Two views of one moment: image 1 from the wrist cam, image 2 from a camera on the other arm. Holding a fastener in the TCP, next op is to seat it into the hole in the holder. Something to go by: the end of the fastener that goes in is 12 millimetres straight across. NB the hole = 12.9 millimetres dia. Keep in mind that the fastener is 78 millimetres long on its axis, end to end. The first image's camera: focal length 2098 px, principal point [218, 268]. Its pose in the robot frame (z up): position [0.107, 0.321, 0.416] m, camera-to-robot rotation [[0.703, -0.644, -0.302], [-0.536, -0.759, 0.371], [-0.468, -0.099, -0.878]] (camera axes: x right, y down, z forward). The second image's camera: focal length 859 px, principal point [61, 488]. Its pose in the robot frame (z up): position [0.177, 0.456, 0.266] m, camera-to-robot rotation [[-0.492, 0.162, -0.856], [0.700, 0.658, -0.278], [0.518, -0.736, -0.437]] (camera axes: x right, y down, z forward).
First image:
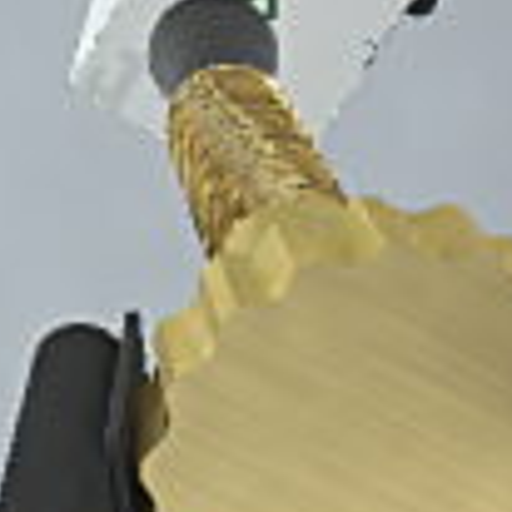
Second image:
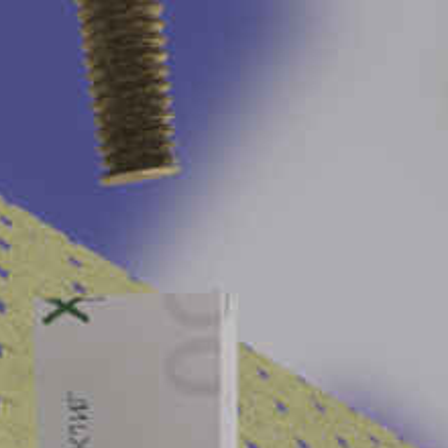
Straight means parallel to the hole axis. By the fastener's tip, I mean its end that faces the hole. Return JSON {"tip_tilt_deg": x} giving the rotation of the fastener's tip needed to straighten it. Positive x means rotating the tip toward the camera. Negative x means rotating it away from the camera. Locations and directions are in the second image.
{"tip_tilt_deg": 7}
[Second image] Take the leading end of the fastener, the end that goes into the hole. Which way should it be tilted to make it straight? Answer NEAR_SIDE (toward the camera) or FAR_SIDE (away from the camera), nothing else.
NEAR_SIDE
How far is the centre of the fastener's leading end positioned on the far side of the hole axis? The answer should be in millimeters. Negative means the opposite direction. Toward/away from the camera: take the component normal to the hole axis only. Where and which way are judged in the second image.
0.4
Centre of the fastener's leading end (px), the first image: [228, 125]
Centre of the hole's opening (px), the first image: [213, 55]
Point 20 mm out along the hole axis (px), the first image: [206, 124]
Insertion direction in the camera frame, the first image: [0.03, -0.40, 0.92]
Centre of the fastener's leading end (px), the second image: [140, 179]
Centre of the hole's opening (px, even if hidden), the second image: [157, 299]
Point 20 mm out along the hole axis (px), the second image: [155, 155]
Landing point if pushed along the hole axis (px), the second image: [142, 300]
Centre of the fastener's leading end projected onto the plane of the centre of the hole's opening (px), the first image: [233, 67]
